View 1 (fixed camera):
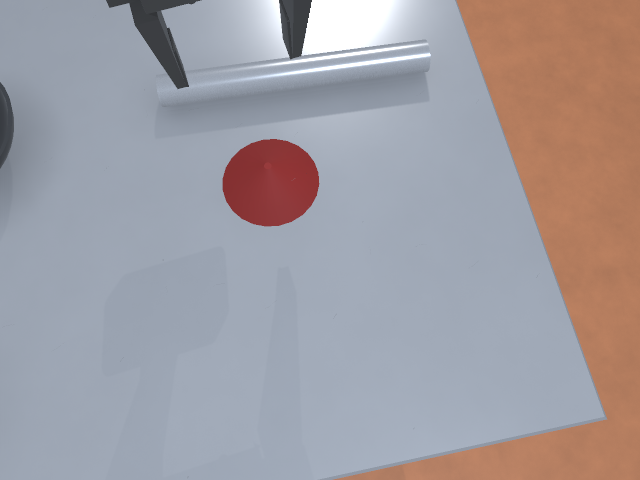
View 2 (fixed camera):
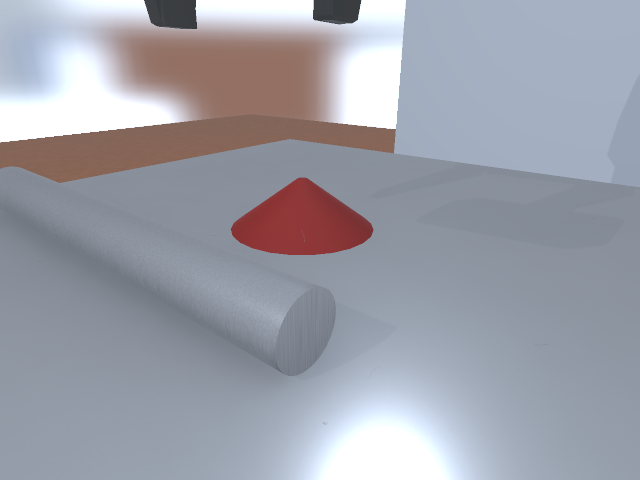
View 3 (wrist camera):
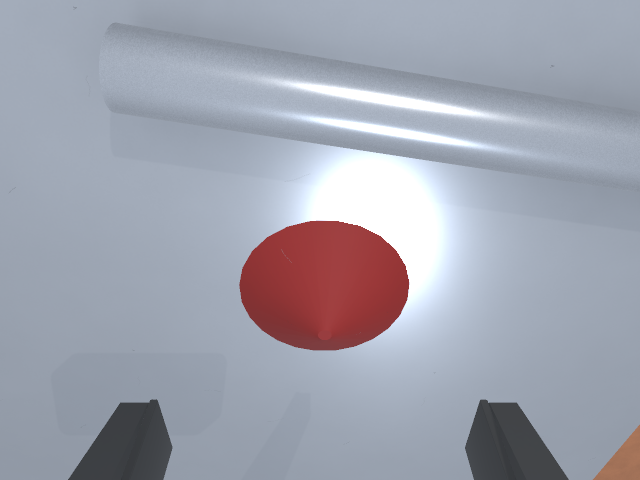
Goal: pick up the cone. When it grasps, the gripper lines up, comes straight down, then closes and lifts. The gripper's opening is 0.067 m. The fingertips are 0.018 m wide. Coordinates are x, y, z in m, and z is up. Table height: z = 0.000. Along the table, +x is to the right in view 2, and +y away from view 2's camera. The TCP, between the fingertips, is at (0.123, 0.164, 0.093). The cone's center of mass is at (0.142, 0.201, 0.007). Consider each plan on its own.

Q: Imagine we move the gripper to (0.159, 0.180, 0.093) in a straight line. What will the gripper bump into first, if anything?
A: Nothing

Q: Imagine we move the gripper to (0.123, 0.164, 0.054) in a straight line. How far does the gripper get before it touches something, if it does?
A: All the way

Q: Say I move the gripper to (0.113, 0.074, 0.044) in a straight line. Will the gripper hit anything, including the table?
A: No.
